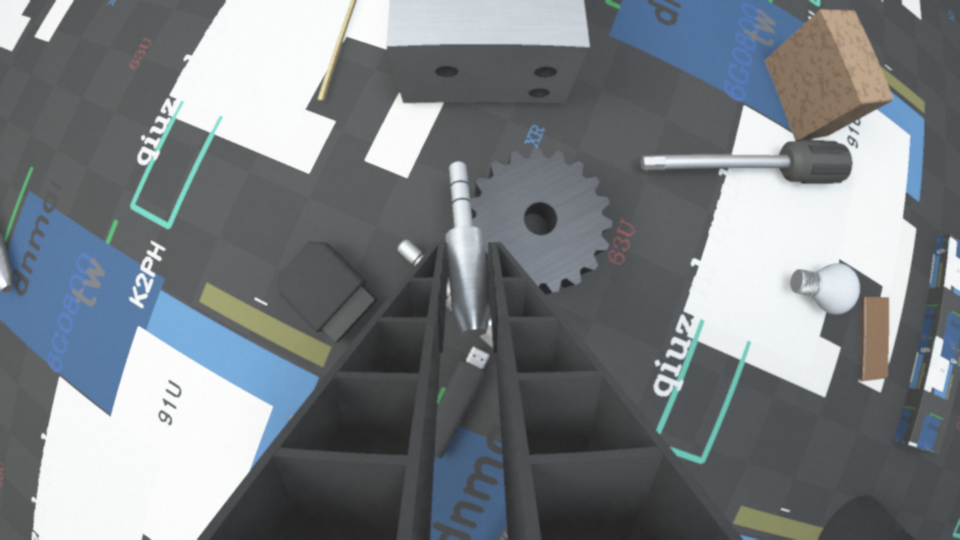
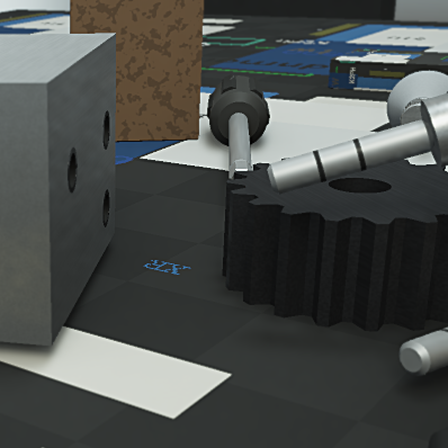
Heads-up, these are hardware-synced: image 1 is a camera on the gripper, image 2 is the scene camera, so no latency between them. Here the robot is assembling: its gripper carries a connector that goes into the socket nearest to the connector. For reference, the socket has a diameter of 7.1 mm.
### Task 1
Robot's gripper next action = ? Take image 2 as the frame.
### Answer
Tilt the connector's rear end 18.7 deg down in the image, pivoting on its leading end. Shift the connector 0.7 mm up in the image and 4.6 mm closer to the camera. Then push it straight in.
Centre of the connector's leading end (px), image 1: x=457, y=165
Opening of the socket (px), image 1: x=446, y=71
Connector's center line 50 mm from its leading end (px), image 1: x=469, y=288
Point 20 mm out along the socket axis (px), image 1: x=446, y=116
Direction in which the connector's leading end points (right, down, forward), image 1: [-0.09, -0.90, 0.42]
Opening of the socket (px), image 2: x=72, y=170
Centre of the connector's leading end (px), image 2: x=270, y=180
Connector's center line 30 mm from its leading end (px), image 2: x=430, y=134
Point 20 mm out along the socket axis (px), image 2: x=170, y=173
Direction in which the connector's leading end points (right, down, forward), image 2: [-0.91, 0.26, 0.32]
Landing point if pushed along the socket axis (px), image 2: x=76, y=173
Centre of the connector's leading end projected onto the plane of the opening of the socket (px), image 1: x=457, y=73

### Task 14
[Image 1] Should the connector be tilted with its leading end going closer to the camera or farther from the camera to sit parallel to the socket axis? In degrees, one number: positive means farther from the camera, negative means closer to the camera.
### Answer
-18.3
